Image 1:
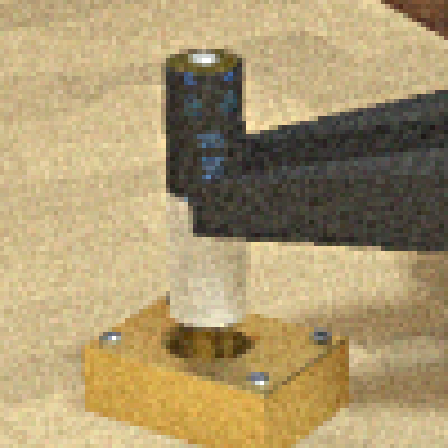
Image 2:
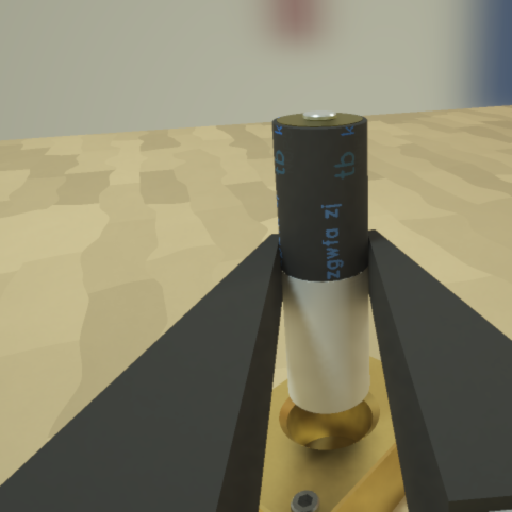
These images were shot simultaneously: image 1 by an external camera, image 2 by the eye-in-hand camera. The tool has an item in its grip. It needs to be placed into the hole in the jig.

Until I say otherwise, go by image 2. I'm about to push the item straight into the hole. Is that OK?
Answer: Yes. It's lined up and straight, so push it straight in.
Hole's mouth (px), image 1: [209, 339]
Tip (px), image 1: [209, 311]
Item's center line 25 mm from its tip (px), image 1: [207, 223]
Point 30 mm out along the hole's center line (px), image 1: [205, 235]
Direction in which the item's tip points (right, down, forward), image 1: [0.02, 0.96, 0.29]
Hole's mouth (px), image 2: [329, 412]
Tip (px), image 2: [329, 386]
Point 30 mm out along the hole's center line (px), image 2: [326, 311]
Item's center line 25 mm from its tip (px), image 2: [326, 301]
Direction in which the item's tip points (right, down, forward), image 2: [0.01, 0.95, 0.30]
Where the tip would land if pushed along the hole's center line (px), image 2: [330, 413]
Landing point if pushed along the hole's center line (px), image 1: [210, 339]
